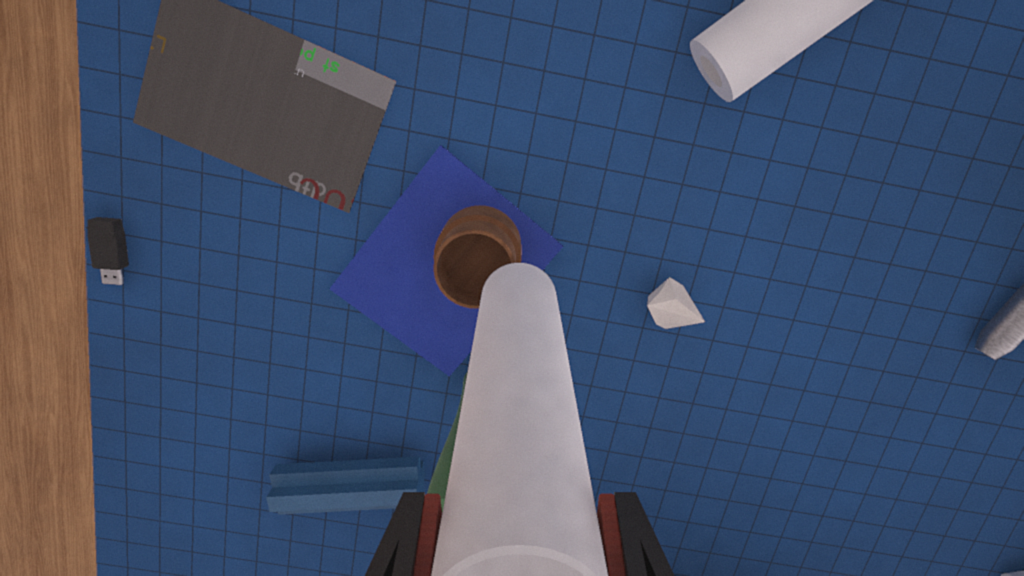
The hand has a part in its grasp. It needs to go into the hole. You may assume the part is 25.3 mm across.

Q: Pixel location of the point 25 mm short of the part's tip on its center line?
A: (519,326)

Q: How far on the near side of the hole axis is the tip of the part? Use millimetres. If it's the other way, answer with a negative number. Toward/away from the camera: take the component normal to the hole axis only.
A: -6.2

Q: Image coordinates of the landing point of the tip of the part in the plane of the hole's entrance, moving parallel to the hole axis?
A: (518,292)

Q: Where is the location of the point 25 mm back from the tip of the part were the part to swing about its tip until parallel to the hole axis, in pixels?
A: (519,326)

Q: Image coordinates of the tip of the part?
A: (518,298)

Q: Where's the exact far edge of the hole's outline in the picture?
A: (471,305)

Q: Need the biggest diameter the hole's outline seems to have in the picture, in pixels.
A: 75

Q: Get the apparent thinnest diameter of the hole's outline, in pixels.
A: 71

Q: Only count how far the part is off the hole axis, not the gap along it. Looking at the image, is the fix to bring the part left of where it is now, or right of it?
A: The fix is to bring it left.

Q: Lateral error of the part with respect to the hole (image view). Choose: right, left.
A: Right

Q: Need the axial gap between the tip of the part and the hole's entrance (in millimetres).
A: 6.6

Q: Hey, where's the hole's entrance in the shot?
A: (474,270)

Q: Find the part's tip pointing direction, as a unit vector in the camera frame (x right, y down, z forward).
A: [0.00, -0.32, 0.95]
